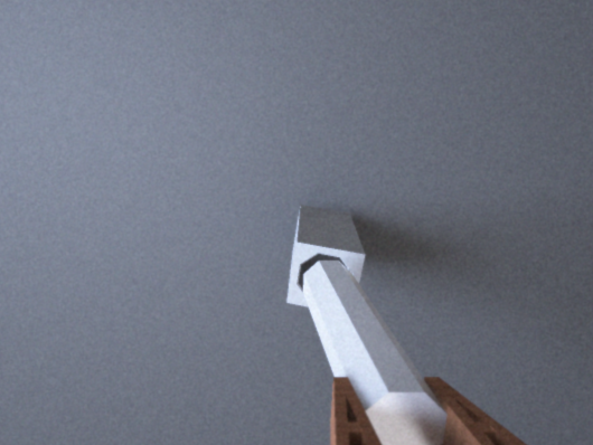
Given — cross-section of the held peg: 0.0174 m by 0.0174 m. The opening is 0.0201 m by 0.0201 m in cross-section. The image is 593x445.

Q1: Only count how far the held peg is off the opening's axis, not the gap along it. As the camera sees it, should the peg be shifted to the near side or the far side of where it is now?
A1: the far side

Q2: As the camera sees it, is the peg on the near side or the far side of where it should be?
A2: the near side

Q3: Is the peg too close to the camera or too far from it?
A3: Too close

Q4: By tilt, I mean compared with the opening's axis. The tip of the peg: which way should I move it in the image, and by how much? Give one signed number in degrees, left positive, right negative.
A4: -11°

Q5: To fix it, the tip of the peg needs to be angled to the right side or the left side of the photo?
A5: It needs to be angled to the right side.

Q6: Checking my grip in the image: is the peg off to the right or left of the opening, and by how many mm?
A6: Right, 0.9 mm

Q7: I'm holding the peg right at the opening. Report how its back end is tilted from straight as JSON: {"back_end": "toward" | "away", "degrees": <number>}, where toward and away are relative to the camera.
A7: {"back_end": "away", "degrees": 3}

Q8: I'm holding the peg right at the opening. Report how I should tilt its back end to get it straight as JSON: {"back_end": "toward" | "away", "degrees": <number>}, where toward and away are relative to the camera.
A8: {"back_end": "toward", "degrees": 3}

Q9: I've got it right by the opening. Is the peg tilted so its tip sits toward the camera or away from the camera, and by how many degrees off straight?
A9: Tip toward the camera, 3°
